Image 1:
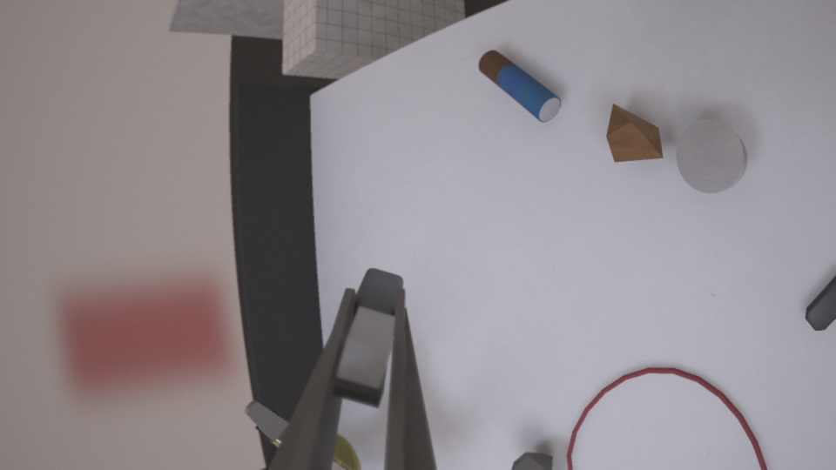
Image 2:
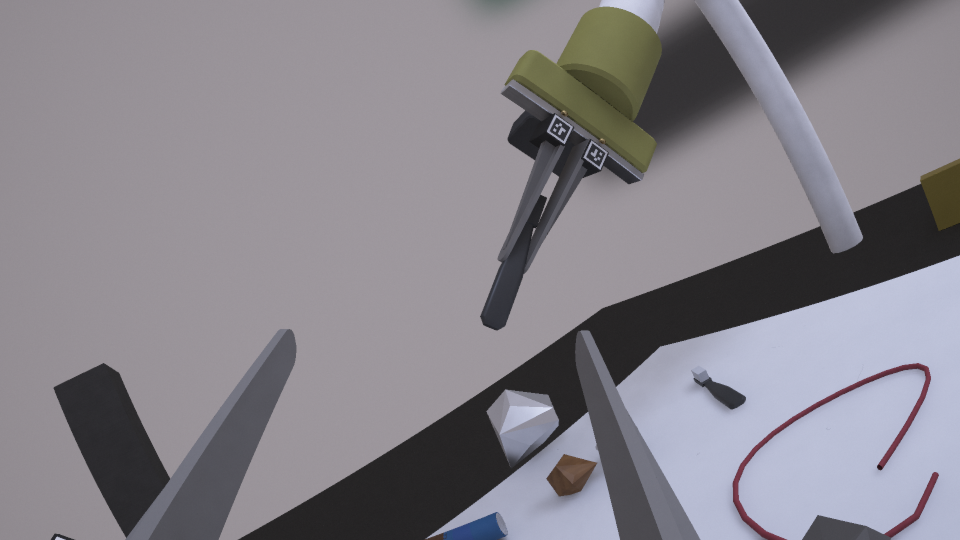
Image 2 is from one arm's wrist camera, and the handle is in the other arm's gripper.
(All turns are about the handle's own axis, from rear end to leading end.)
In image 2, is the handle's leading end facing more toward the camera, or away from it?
toward
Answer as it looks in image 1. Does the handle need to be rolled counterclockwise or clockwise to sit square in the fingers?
counterclockwise
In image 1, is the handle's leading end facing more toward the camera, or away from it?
away
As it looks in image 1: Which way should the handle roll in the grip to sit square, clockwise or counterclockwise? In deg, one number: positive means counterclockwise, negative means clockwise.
17
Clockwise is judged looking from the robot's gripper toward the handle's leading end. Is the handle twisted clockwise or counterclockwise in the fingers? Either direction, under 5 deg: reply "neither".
clockwise
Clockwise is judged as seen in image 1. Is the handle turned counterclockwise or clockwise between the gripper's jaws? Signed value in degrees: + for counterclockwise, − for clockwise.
-17
